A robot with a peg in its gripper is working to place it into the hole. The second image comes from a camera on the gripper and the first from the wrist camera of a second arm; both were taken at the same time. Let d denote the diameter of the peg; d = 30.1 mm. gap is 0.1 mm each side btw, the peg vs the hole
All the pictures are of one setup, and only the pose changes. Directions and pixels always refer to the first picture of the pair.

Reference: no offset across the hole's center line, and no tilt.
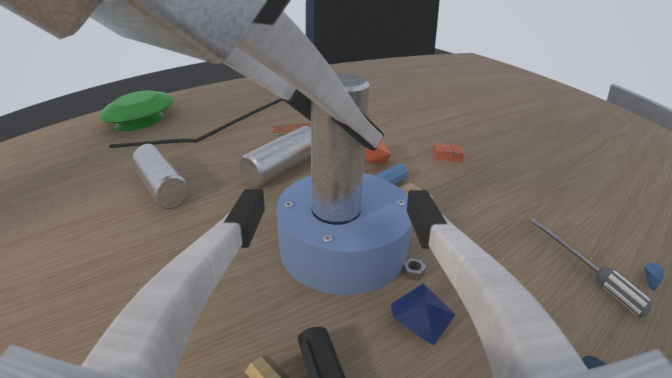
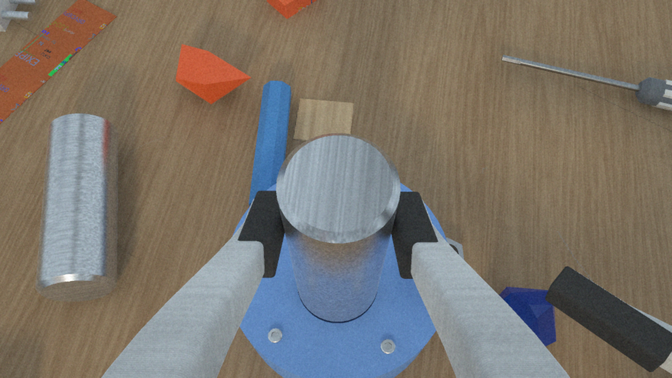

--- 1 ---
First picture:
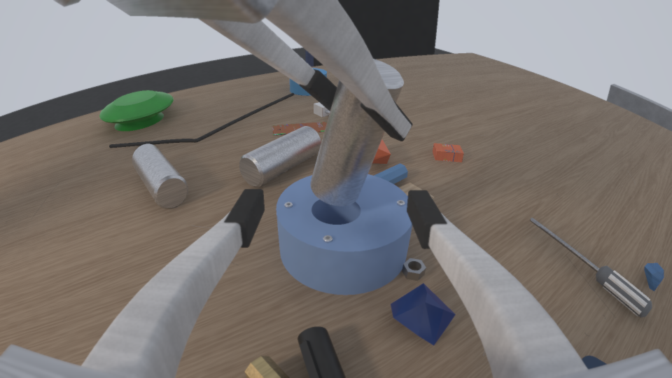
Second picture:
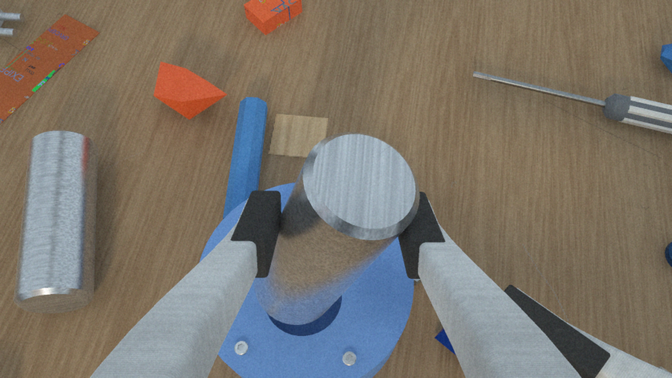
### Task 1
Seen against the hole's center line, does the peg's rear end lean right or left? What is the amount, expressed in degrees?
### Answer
right, 12.8°
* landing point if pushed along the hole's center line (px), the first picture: (333, 207)

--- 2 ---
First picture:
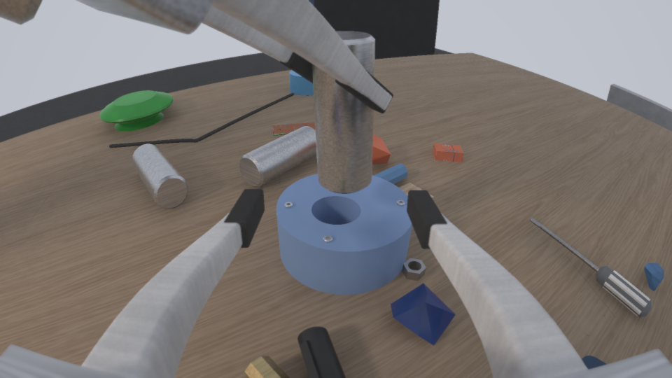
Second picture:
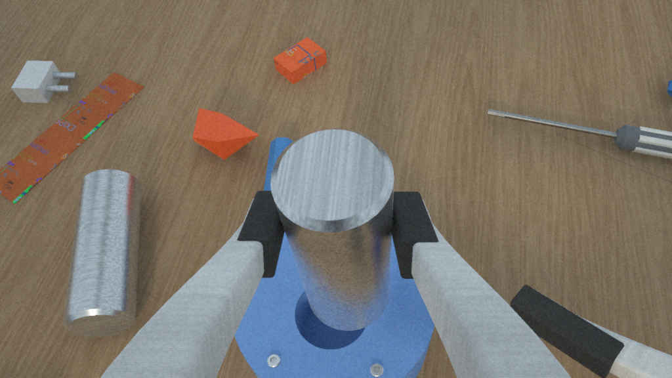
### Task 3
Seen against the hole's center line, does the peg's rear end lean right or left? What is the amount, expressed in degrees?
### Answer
left, 2.6°
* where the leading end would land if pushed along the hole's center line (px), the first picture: (343, 216)

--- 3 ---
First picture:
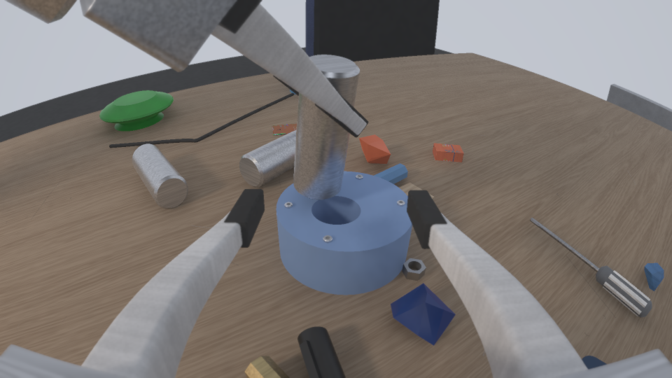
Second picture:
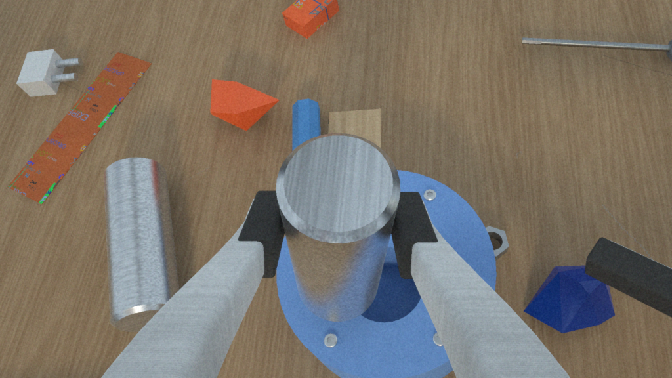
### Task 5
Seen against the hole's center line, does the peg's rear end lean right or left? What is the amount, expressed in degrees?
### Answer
right, 5.0°
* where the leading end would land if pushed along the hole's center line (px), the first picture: (317, 198)

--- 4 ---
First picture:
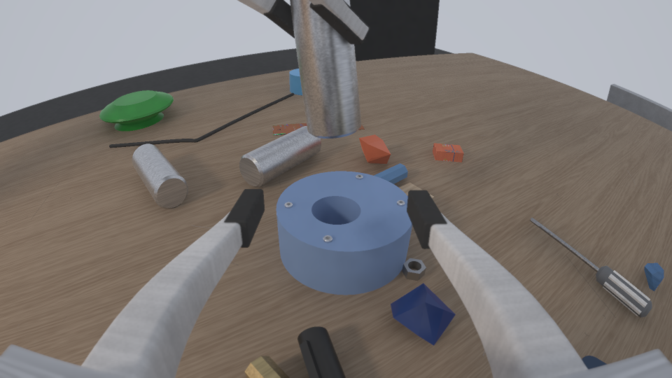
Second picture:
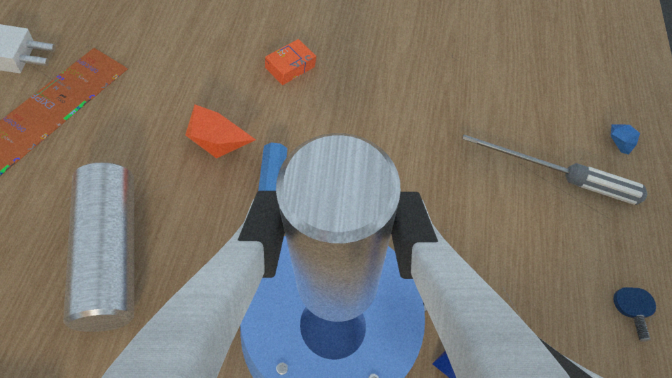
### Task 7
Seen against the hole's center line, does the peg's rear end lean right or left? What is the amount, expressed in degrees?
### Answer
left, 7.5°
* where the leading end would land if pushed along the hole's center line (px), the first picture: (333, 204)
